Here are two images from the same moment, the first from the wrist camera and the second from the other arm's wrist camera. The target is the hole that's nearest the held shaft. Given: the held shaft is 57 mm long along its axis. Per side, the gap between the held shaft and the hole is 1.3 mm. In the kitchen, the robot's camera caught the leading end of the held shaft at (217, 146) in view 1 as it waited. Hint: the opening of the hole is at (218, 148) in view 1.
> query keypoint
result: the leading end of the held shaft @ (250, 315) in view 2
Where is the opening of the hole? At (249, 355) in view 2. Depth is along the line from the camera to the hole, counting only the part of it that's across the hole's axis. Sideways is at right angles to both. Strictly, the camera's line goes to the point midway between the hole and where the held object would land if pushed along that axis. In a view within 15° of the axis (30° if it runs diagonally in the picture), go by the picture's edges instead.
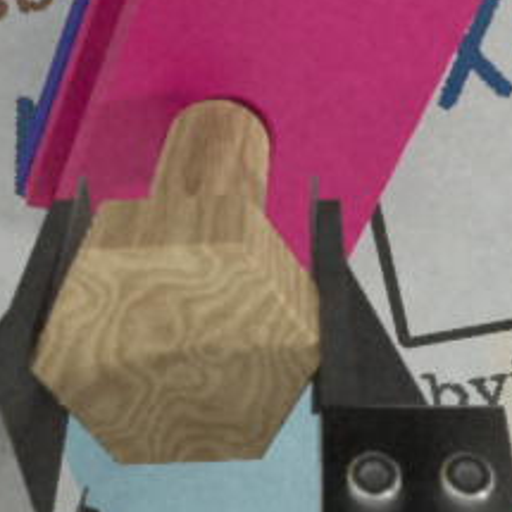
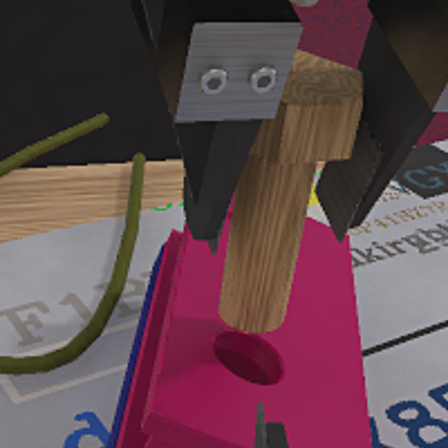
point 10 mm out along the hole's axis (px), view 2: (267, 325)

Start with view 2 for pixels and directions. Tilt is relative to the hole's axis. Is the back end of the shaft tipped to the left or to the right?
left
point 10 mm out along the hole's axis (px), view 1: (232, 178)
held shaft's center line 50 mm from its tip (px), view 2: (287, 109)

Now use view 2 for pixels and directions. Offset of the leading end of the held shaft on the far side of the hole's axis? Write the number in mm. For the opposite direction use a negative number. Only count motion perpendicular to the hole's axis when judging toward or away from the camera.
3.0

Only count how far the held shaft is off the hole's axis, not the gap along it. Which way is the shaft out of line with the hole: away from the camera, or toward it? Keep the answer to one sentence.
It is out of line away from the camera.
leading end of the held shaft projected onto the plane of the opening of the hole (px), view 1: (206, 121)
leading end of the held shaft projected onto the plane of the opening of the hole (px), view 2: (236, 340)
